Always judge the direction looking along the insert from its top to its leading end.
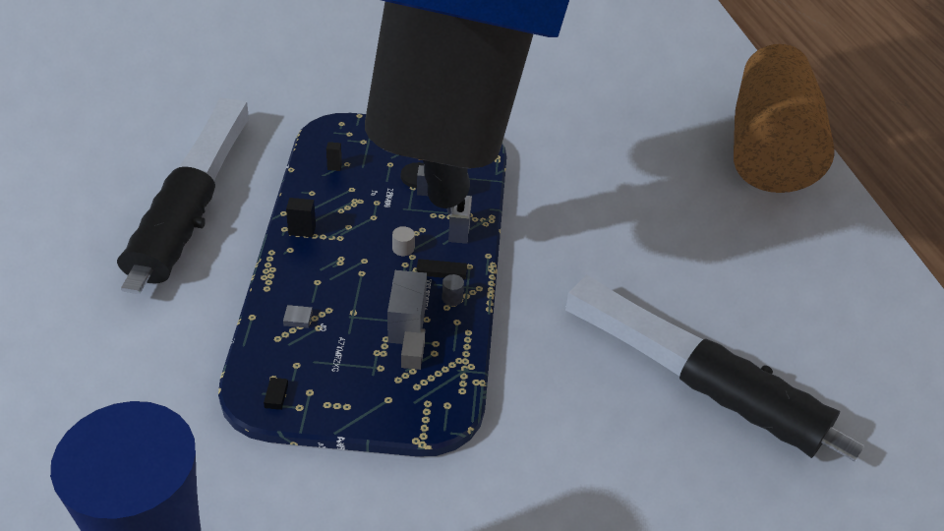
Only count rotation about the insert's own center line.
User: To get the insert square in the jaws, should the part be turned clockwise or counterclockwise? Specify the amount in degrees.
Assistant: 7° counterclockwise
